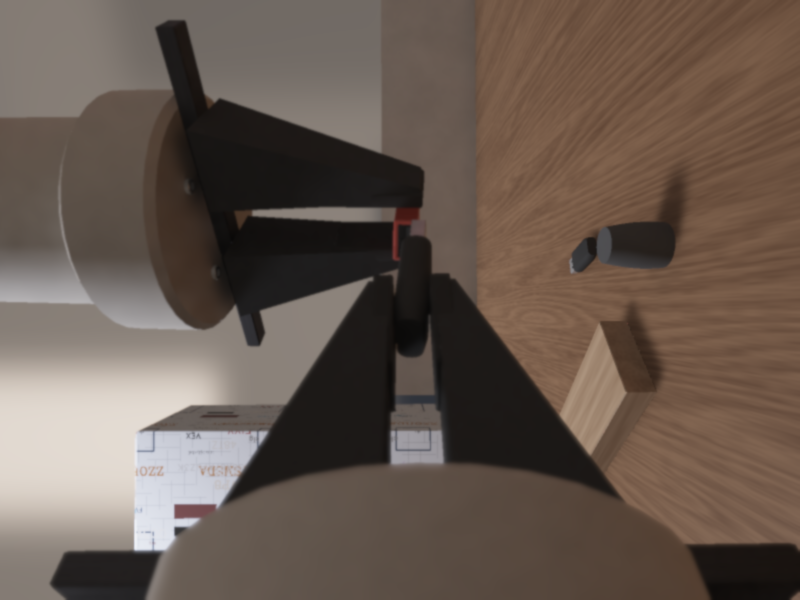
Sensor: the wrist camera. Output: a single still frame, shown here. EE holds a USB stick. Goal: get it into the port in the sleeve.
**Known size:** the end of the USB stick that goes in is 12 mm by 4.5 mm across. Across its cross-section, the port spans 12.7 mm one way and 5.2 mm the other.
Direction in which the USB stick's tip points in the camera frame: [0.09, -0.69, 0.72]
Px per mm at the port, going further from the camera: 2.6
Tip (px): (419, 234)
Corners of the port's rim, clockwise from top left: (397, 224), (414, 224), (412, 258), (397, 257)
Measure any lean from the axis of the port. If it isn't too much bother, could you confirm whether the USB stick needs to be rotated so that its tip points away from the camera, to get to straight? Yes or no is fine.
Yes
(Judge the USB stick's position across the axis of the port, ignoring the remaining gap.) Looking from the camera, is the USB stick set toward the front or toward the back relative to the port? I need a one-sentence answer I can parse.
It is set toward the front.
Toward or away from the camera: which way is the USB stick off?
Toward the camera
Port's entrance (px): (405, 241)
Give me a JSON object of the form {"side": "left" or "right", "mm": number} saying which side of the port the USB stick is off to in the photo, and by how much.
{"side": "right", "mm": 4.2}
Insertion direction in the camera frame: [0.08, -0.63, 0.78]
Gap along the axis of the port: 0.7 mm
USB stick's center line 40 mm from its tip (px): (410, 327)
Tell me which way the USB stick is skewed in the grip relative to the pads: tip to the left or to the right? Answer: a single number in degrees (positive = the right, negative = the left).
5
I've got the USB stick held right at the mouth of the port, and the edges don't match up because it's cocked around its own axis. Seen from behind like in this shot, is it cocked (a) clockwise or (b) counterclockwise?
b
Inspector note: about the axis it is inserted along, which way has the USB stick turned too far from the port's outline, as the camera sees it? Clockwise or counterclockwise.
counterclockwise
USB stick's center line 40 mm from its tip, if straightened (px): (412, 318)
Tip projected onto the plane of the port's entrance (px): (419, 233)
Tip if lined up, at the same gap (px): (405, 242)
